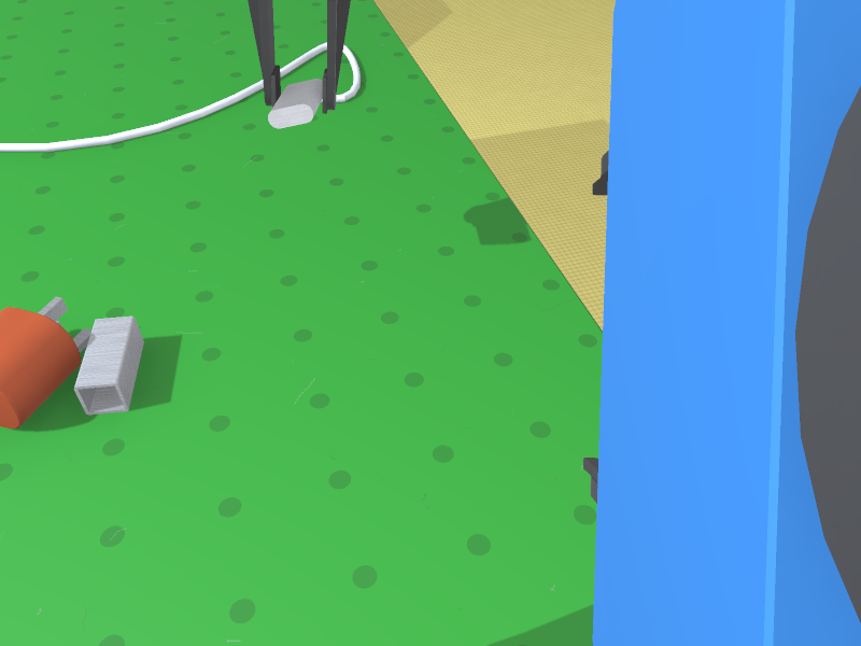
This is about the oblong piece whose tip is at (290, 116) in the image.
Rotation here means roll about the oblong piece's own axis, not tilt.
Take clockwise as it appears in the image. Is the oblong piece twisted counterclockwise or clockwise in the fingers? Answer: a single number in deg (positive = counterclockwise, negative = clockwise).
17.4

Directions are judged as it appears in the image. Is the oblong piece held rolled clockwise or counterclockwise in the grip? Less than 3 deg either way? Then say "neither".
Counterclockwise

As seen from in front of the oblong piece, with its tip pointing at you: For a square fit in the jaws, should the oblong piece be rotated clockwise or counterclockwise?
Clockwise
